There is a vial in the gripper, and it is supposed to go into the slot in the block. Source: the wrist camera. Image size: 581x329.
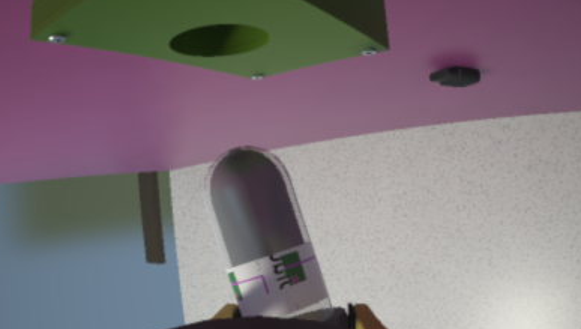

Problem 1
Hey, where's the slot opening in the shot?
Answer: (219, 41)

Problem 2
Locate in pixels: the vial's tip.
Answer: (234, 149)

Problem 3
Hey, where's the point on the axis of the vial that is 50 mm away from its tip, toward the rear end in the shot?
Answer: (285, 304)

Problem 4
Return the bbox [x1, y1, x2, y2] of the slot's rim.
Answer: [169, 23, 270, 56]

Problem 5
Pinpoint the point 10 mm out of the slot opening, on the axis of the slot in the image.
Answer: (221, 72)

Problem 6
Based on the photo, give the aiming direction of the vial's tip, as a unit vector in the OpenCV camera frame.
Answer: [-0.31, -0.95, -0.08]

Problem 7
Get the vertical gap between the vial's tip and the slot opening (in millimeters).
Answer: 33.1 mm

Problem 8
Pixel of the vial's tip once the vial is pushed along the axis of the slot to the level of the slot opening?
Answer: (228, 47)

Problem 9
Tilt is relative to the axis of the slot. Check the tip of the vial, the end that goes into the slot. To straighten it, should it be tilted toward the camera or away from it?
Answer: Toward the camera

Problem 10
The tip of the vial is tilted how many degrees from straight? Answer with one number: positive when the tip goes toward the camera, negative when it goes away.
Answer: -7°

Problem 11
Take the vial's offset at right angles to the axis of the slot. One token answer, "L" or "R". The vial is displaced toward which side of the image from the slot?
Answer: R

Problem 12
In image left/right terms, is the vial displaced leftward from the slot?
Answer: No

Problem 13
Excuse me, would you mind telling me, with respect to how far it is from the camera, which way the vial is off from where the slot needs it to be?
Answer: Too far from the camera
